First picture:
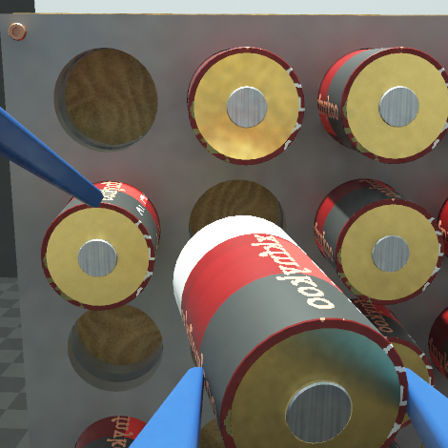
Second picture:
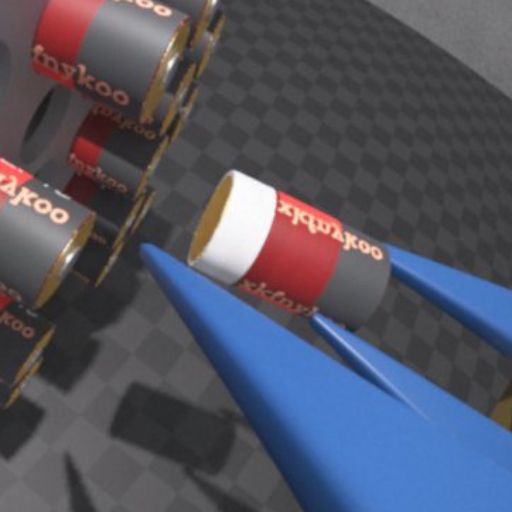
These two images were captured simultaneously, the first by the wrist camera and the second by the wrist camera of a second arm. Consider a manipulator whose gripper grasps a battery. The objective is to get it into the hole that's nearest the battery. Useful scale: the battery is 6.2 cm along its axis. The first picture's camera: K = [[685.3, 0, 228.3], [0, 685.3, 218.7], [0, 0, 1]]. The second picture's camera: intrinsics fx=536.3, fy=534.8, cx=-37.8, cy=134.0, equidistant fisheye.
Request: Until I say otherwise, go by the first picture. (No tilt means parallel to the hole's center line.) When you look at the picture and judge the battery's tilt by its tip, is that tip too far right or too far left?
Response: The tip is too far left.

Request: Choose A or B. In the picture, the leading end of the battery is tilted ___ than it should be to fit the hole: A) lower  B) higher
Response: B

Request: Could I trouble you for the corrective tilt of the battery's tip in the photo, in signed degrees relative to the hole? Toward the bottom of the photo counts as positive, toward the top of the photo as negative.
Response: +3.5°

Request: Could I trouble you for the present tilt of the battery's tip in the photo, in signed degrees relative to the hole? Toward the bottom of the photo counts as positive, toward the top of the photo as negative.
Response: -3.5°

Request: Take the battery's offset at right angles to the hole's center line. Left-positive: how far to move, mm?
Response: -4.3 mm

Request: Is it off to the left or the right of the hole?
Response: left

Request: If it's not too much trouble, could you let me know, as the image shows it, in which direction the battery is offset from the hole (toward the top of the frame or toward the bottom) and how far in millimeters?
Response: Toward the top of the frame, 2.8 mm

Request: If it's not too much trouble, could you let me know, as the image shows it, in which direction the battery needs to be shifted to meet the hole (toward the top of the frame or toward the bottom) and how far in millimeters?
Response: Toward the bottom of the frame, 2.8 mm
